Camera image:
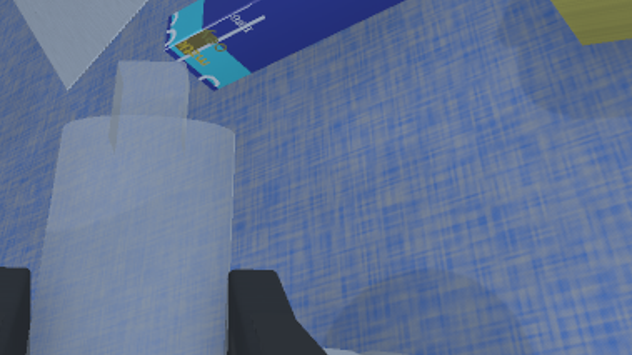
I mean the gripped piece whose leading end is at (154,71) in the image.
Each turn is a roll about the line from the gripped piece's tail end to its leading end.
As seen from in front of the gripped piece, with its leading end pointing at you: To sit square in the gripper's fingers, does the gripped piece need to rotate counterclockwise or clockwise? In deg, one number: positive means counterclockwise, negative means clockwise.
8
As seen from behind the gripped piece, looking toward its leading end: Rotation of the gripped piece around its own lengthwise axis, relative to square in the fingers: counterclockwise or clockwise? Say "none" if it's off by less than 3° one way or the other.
counterclockwise
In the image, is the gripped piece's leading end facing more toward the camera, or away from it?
away
